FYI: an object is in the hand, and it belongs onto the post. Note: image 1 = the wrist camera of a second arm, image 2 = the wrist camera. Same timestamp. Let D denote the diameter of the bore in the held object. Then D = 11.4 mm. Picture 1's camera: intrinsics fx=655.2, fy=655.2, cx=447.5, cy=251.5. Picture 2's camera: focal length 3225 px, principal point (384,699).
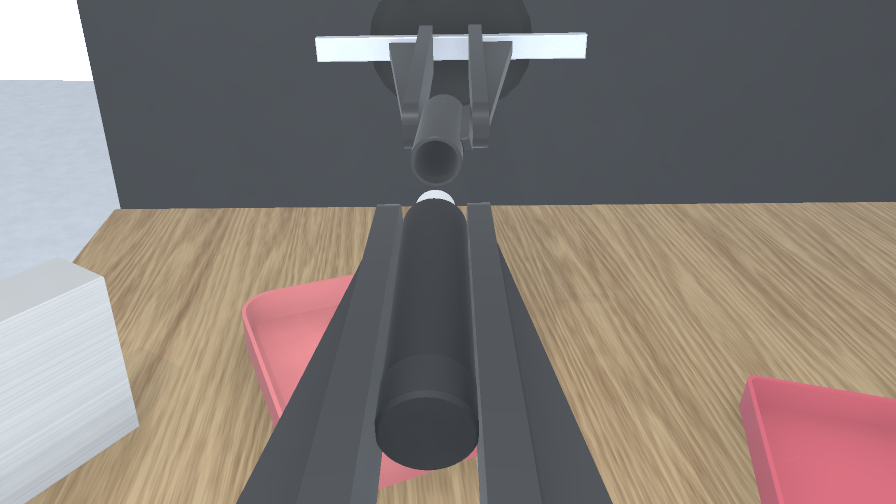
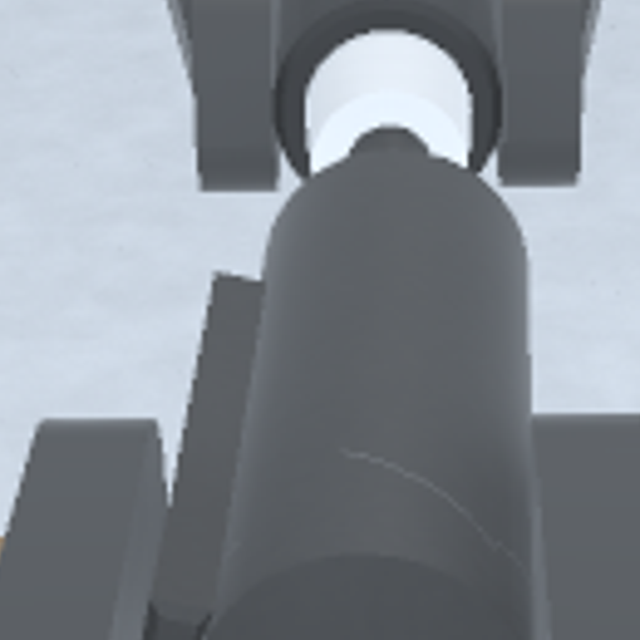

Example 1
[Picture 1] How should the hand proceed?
Swing the object's tail end 2 deg left, pivoting on its leading end. Shift the object 2.5 mm away from the camera. Then push it straight on.
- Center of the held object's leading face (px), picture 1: (435,162)
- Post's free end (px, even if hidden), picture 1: (435,196)
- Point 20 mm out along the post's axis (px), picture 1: (437,165)
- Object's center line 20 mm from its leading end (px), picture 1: (440,137)
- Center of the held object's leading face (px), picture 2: (396,272)
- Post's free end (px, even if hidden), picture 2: (390,206)
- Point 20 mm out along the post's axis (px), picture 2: (394,351)
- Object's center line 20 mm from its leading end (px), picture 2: (382,449)
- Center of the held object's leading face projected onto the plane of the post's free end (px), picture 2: (393,162)
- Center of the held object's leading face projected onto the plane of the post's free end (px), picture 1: (434,187)

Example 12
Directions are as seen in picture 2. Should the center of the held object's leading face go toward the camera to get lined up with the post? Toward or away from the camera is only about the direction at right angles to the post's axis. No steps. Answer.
No
